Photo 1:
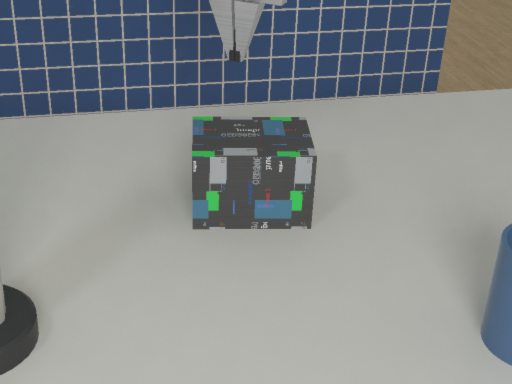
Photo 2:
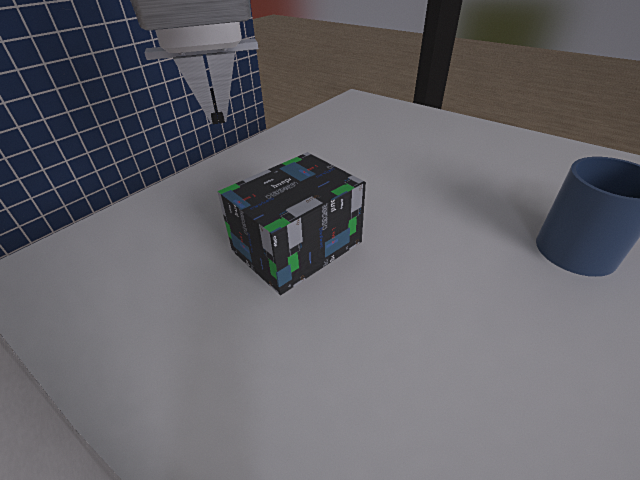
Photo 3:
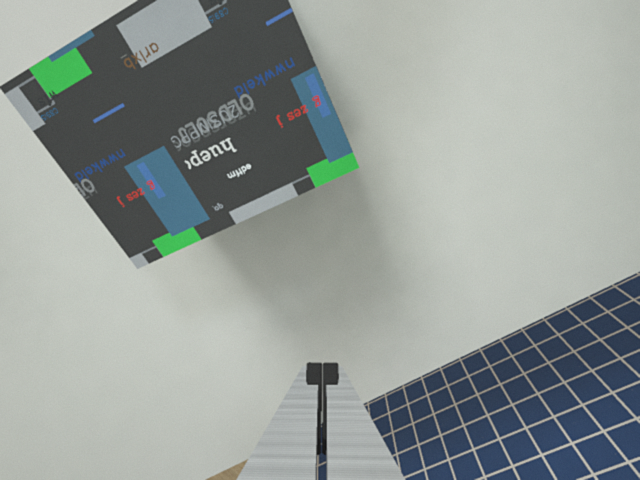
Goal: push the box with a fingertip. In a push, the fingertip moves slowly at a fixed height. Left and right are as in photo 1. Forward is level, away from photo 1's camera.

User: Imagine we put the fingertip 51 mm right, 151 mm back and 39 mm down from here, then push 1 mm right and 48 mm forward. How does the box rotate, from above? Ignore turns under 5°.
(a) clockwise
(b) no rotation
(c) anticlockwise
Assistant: c
